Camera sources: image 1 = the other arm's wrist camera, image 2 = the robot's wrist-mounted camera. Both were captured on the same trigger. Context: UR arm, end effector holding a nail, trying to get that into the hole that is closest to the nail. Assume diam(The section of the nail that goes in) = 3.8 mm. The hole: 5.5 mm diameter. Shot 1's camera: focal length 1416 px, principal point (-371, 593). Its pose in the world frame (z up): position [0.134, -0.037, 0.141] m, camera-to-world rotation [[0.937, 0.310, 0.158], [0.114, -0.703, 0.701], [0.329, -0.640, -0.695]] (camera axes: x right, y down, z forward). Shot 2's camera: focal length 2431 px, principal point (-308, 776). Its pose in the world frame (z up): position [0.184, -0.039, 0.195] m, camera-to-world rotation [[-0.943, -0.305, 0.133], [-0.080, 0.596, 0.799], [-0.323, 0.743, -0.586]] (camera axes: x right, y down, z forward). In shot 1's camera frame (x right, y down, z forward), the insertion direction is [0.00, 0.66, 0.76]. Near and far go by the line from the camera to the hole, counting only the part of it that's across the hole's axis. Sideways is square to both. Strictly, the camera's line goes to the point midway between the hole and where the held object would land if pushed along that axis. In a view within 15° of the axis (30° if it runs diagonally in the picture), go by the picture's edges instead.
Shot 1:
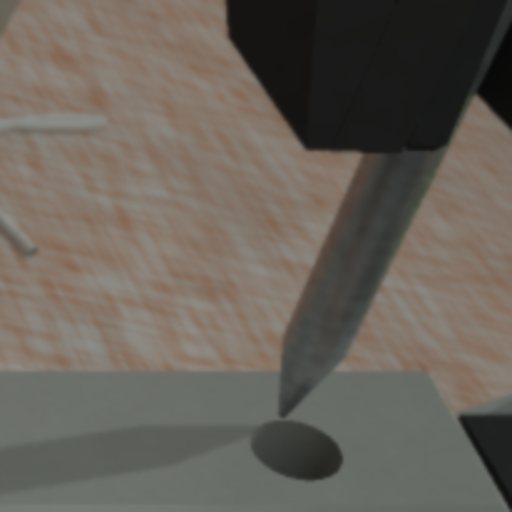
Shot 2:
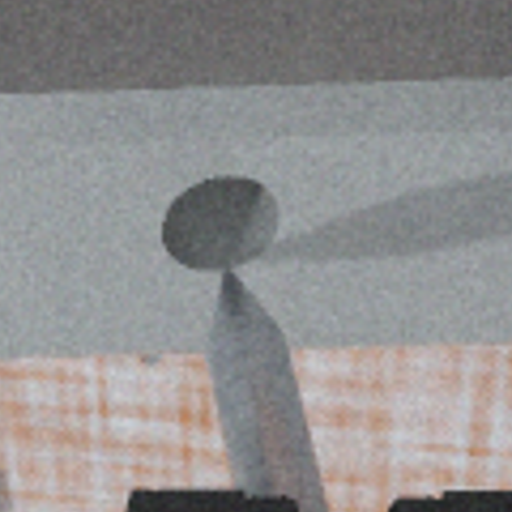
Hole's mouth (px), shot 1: (296, 449)
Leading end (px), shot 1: (282, 414)
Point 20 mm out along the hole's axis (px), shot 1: (433, 167)
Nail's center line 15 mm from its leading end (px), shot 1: (377, 209)
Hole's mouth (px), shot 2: (220, 224)
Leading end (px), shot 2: (228, 274)
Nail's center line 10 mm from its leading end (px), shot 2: (260, 413)
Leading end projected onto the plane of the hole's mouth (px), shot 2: (225, 262)
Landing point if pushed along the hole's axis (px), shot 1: (277, 425)
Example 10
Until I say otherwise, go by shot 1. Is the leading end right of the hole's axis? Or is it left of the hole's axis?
Left
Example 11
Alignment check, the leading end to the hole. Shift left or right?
Right
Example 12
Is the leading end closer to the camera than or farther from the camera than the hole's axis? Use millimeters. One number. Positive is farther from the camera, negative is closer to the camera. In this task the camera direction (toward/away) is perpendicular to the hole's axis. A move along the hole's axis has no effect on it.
1.6
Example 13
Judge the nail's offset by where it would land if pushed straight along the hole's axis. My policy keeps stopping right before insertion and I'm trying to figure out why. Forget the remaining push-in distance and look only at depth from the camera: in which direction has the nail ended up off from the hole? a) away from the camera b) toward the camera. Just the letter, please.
a
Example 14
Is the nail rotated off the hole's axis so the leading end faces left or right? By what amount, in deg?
0°
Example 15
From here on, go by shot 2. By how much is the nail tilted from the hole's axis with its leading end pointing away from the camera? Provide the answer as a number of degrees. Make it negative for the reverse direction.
0
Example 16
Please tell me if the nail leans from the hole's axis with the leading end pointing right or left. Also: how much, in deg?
0°
